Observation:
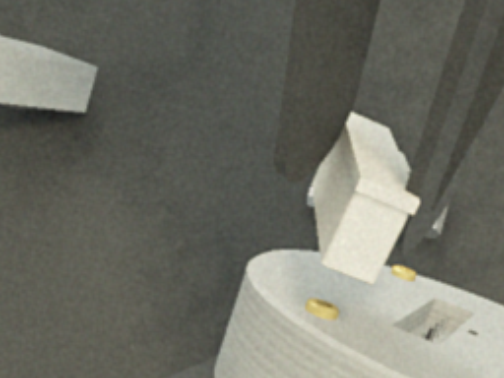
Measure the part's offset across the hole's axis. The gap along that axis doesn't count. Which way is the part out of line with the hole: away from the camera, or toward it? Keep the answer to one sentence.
It is out of line toward the camera.

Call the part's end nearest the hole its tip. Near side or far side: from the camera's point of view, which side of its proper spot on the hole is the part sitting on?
Near side

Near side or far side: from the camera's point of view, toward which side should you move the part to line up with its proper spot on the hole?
Far side

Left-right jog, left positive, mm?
-21.7 mm

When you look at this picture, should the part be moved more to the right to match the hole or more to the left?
right

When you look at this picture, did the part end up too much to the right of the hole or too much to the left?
left

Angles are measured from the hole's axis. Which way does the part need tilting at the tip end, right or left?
Right

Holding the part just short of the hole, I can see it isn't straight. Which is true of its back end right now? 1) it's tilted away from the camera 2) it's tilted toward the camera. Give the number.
2

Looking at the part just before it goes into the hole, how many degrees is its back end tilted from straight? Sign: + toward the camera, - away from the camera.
+8°
